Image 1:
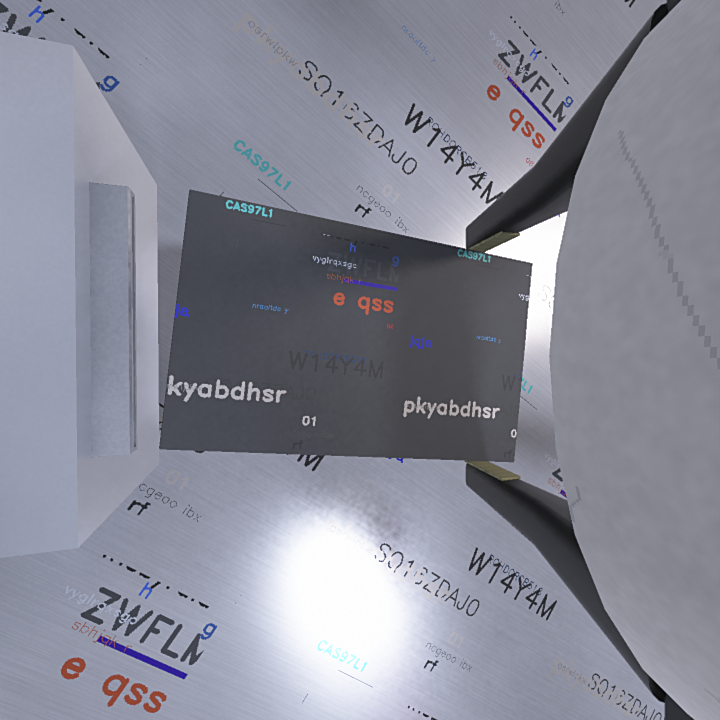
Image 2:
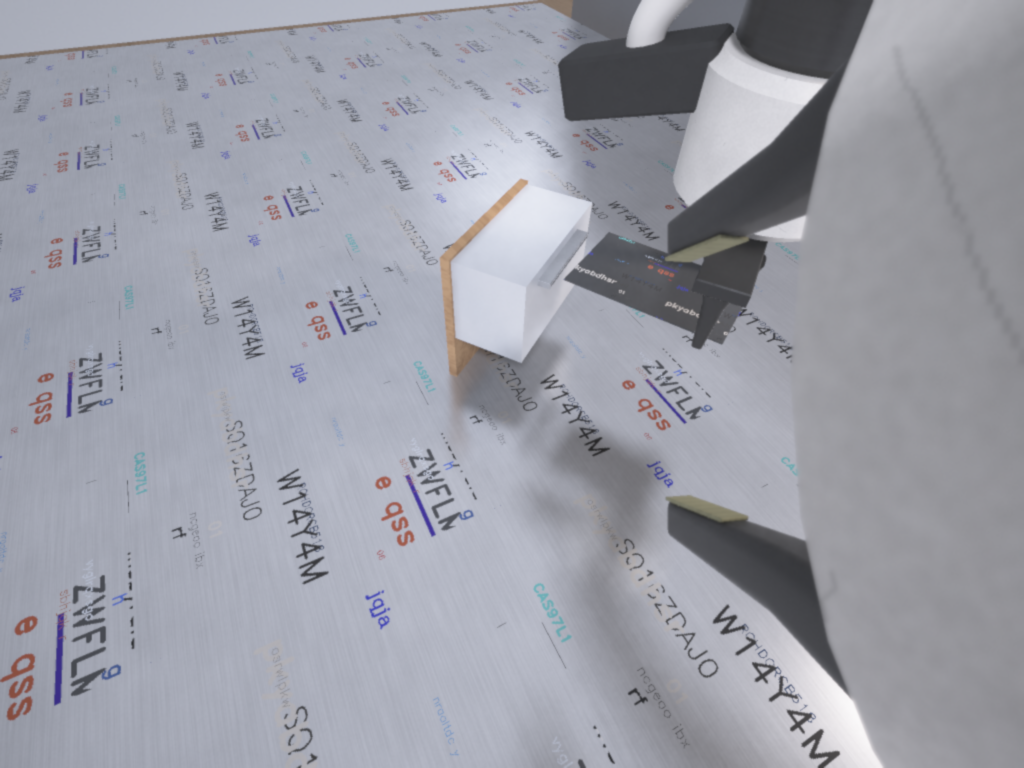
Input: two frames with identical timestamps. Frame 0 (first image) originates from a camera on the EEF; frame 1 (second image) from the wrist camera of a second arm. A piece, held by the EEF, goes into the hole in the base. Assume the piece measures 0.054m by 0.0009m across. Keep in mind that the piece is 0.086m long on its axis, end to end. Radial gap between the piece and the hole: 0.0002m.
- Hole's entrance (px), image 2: [570, 259]
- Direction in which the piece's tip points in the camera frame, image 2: [-0.84, -0.42, 0.34]
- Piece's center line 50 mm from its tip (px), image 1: [399, 346]
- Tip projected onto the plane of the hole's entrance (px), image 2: [571, 249]
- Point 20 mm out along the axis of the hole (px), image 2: [603, 269]
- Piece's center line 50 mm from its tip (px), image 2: [671, 287]
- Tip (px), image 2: [587, 254]

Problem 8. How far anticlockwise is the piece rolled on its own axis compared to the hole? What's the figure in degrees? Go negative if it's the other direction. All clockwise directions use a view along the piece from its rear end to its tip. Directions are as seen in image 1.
0

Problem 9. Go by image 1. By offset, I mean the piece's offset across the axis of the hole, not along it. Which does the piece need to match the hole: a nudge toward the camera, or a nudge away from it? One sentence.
It needs a nudge away from the camera.
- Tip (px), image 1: [174, 318]
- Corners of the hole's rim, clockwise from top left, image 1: [131, 199], [133, 201], [136, 441], [133, 443]
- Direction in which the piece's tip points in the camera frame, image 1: [-0.96, -0.11, -0.26]
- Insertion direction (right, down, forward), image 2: [-0.89, -0.35, 0.27]

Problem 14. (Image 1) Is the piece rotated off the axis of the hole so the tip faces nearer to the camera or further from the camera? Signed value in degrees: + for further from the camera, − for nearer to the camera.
1
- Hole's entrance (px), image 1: [133, 321]
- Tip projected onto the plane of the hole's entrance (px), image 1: [123, 317]
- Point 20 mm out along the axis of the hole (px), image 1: [231, 323]

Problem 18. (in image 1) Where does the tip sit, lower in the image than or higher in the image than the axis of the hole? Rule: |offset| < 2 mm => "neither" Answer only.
neither

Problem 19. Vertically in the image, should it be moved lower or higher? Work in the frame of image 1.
Lower

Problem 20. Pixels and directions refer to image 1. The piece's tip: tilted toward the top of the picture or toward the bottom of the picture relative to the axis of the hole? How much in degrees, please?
Up, 6°

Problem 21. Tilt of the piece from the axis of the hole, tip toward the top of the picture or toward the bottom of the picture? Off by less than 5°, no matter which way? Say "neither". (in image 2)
neither

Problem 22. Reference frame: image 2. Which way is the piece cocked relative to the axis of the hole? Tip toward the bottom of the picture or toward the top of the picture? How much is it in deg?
Up, 4°
